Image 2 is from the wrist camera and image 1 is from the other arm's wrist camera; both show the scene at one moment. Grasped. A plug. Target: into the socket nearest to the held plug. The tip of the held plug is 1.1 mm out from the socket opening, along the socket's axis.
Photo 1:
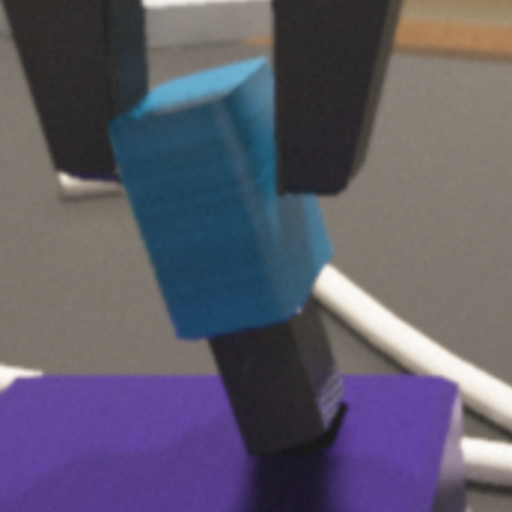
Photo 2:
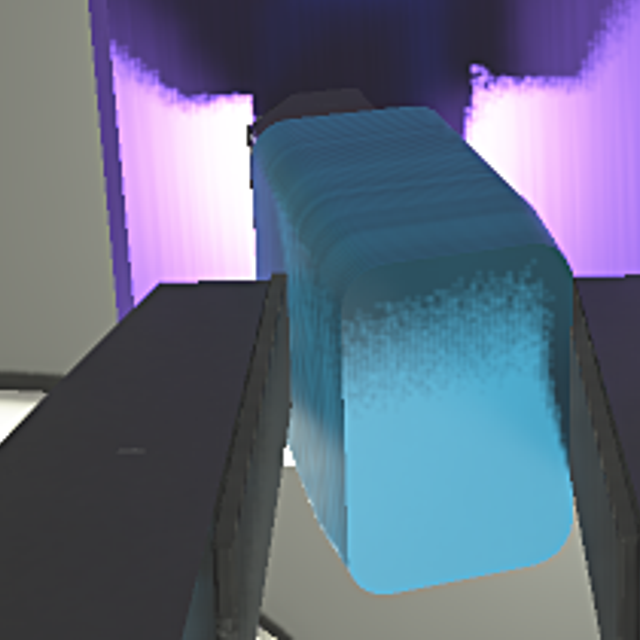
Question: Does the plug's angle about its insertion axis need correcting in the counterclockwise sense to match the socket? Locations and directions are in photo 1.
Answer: Yes.
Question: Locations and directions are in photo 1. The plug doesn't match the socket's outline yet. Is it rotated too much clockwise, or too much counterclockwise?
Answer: It's rotated too much clockwise.
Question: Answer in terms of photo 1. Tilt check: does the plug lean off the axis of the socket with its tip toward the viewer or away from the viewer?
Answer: Toward
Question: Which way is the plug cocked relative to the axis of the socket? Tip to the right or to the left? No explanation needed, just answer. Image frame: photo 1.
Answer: Right
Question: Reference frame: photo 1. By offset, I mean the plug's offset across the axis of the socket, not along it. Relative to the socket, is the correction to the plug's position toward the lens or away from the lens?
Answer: Away from the lens
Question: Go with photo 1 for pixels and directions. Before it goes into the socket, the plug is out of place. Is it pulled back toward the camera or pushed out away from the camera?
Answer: Pulled back
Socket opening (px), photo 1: (302, 424)
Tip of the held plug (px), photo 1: (300, 419)
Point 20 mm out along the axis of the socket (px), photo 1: (287, 267)
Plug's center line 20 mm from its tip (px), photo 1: (249, 265)
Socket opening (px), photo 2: (306, 182)
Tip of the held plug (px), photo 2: (305, 177)
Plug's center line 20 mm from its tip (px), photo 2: (366, 272)
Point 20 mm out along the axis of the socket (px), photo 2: (307, 283)
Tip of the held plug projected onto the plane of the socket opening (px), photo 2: (305, 173)
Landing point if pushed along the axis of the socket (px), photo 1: (301, 427)
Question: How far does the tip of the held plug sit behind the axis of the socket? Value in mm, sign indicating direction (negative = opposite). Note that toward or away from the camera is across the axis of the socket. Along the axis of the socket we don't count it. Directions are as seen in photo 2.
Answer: -0.9
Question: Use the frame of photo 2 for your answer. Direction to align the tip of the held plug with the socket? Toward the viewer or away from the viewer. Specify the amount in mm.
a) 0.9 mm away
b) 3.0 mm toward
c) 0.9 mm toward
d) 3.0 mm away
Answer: a
